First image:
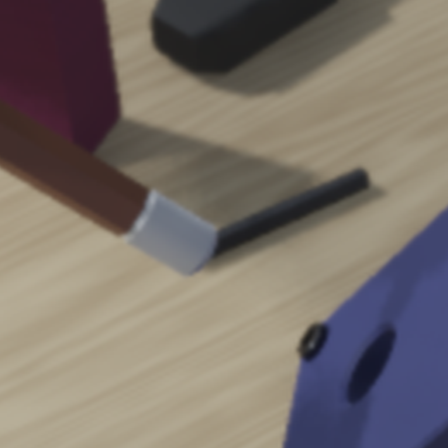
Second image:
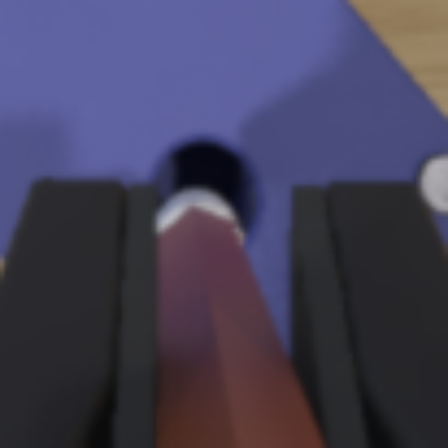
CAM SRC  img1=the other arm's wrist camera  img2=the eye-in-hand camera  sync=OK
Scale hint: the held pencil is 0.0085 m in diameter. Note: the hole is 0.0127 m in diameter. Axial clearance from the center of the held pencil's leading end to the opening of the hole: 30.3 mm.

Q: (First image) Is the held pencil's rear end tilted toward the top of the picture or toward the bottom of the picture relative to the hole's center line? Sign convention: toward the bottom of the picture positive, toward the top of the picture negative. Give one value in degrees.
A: 0
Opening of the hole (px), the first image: [367, 364]
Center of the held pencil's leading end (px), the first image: [204, 255]
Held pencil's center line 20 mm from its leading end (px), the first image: [88, 186]
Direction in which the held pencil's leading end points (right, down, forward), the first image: [0.79, 0.52, 0.33]
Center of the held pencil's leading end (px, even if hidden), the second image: [196, 237]
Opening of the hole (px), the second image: [204, 200]
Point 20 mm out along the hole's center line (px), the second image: [209, 220]
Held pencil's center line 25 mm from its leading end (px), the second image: [203, 276]
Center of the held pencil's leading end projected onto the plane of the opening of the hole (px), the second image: [191, 203]
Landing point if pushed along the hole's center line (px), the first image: [371, 354]

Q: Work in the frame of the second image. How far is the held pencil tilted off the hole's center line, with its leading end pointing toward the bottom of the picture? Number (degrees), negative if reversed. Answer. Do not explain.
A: 0
